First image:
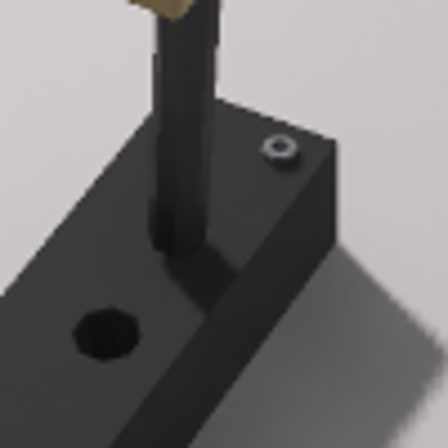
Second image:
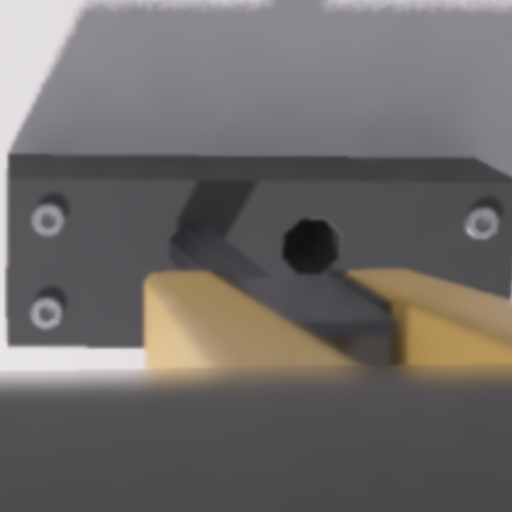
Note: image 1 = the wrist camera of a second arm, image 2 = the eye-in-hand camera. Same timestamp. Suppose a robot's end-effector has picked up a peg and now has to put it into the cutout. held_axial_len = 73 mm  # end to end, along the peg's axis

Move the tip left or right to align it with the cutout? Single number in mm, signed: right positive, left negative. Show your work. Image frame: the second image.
Tip at (194, 247), cutout at (312, 246)
Gap along the axis ≈ 1.8 mm
Pushed straight in, it lands at (192, 244)
Its miss has a component of 120.1 px left
Scale that way ≈ 7.2 px/mm
Offset = 120.1 / 7.2 = 16.7 mm
Final answer: 16.7
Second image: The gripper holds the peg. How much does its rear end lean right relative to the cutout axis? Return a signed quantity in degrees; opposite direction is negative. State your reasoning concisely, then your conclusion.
Tip at (194, 247)
10 mm back along its center line: (206, 259)
If it were straight, that would be at (205, 267)
The difference has a component of 0.8 px right
At about 7.68 px/mm, that's 0.8 / 7.68 = 0.1 mm
Its rear end leans asin(0.1 / 10) = 1° that way, so its tip points left
Final answer: 1
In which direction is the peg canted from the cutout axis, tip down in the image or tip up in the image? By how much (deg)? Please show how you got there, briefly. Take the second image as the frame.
Tip at (194, 247)
10 mm back along its center line: (206, 259)
If it were straight, that would be at (205, 267)
The difference has a component of 7.4 px up in the image
At about 7.41 px/mm, that's 7.4 / 7.41 = 1.0 mm
Its rear end leans asin(1.0 / 10) = 6° that way, so its tip points down in the image
Final answer: 6° down
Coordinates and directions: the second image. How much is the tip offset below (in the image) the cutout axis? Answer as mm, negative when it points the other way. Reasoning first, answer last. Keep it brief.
Tip at (194, 247), cutout at (312, 246)
Gap along the axis ≈ 1.8 mm
Pushed straight in, it lands at (192, 244)
Its miss has a component of 2.2 px up in the image
Scale that way ≈ 6.97 px/mm
Offset = 2.2 / 6.97 = 0.3 mm
Final answer: -0.3
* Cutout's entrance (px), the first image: (107, 334)
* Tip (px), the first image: (177, 235)
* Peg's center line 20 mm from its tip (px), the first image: (182, 124)
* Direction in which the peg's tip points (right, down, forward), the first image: [-0.02, 0.55, 0.83]
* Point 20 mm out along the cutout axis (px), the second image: (350, 287)
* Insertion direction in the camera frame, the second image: [0.01, -0.22, 0.98]
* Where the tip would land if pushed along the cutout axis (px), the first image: (177, 245)
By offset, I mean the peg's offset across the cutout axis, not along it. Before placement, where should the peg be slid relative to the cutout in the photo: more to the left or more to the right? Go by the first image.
It should be slid more to the left.
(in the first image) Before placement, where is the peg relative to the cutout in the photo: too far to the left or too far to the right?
It's too far to the right.
